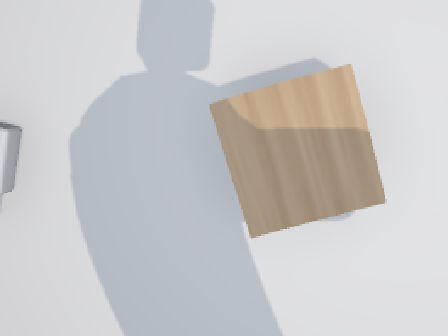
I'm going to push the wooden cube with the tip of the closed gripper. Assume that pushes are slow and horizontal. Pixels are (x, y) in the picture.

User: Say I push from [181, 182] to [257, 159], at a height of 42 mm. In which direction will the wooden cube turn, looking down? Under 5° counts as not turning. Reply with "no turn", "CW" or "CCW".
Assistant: no turn
